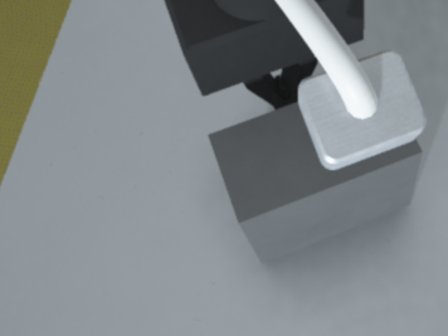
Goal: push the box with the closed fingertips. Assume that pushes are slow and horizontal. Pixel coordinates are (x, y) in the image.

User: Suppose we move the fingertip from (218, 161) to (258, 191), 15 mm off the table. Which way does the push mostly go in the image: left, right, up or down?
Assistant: right

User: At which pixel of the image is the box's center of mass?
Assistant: (318, 173)

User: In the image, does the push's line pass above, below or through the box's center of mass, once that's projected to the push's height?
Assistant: Below it

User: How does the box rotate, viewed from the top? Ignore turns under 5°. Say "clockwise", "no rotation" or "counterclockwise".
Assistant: counterclockwise
